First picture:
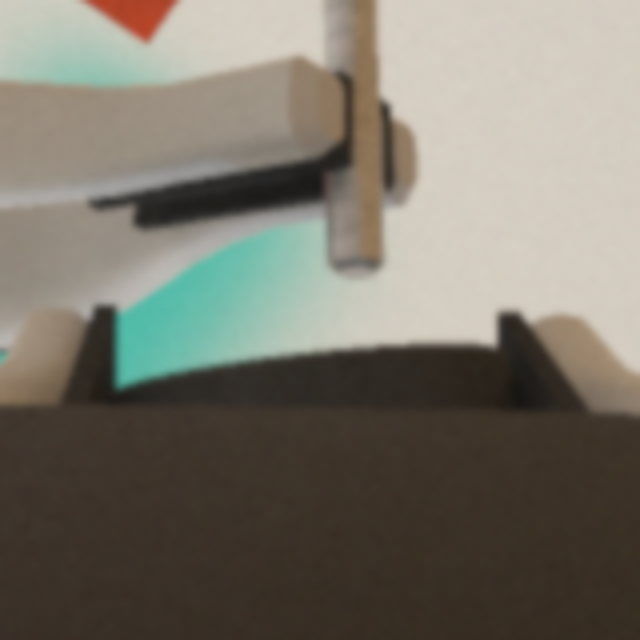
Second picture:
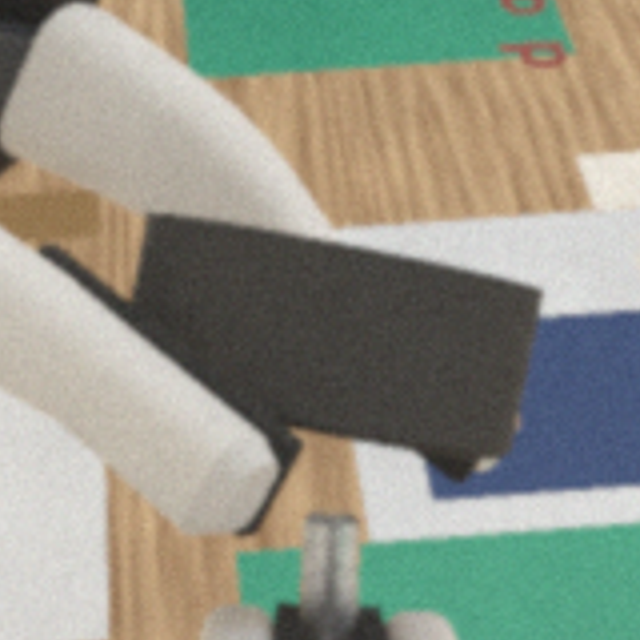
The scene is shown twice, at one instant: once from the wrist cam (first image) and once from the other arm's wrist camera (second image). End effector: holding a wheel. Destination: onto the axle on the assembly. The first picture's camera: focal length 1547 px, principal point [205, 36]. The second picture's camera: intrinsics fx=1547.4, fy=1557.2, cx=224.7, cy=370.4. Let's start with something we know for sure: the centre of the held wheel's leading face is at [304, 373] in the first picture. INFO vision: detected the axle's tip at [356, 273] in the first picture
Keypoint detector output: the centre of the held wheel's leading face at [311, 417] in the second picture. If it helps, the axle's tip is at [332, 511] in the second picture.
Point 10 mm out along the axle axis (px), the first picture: [358, 376]
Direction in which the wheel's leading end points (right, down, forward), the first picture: [-0.10, -0.94, 0.31]
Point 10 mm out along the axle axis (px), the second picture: [336, 410]
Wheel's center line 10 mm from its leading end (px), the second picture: [331, 314]
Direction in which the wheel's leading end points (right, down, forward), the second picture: [-0.19, 0.98, 0.05]
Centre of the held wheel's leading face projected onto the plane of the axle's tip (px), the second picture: [307, 518]
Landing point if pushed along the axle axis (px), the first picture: [303, 273]
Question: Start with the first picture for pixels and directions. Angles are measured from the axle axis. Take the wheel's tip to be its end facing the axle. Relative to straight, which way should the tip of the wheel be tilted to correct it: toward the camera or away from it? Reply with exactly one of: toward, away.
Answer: away
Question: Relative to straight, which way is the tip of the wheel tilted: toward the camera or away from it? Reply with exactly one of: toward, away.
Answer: toward
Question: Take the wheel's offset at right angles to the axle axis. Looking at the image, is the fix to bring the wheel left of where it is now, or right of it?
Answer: The fix is to bring it right.
